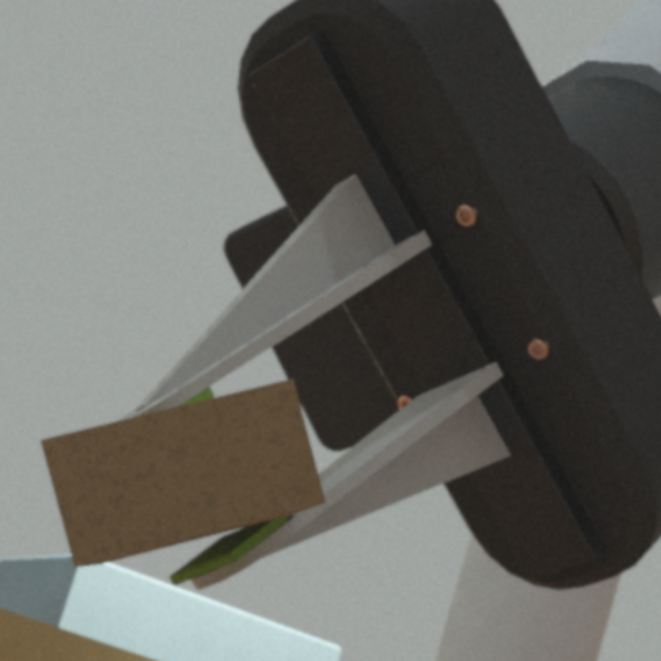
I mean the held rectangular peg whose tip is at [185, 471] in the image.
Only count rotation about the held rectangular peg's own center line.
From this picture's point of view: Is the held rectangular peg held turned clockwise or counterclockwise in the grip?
clockwise
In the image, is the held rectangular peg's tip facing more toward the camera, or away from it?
toward
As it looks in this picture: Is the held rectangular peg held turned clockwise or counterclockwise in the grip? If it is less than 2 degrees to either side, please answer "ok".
clockwise
